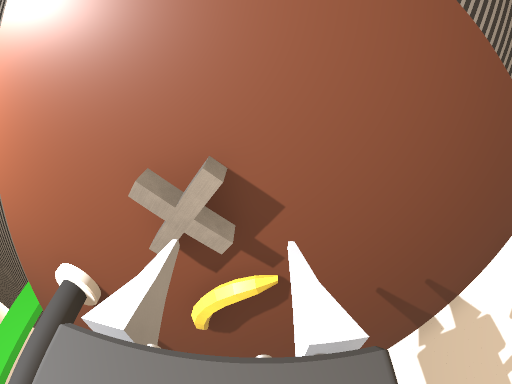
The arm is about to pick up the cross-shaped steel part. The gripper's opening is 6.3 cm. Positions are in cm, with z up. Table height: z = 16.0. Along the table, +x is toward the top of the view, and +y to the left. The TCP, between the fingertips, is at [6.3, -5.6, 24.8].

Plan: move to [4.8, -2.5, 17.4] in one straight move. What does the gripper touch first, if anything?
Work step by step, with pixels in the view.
Path of the gripper's tip: [232, 244] to [206, 199]
Height above the table: 8.8 cm to 1.4 cm
After 6.9 cm, a finger hits the cross-shaped steel part at [173, 206].
Answer: The cross-shaped steel part

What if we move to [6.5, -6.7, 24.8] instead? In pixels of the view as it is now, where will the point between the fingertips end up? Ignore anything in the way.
[252, 242]

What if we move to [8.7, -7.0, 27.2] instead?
[256, 240]

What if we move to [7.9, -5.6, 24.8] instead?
[230, 222]

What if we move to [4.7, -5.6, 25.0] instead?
[233, 266]

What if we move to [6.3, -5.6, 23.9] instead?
[233, 233]

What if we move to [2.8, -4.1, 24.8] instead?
[213, 282]

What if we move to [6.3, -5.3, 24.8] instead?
[227, 244]

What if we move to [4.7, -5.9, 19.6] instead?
[243, 215]
